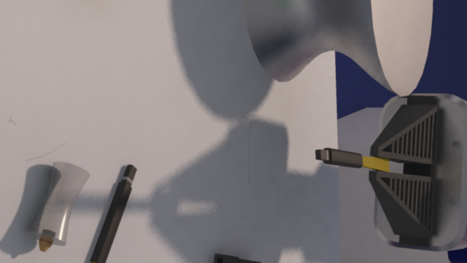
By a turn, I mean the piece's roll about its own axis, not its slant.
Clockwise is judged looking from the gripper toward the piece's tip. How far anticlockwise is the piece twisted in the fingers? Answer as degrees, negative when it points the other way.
-7
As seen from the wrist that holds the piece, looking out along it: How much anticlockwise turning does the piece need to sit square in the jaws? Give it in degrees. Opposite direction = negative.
7
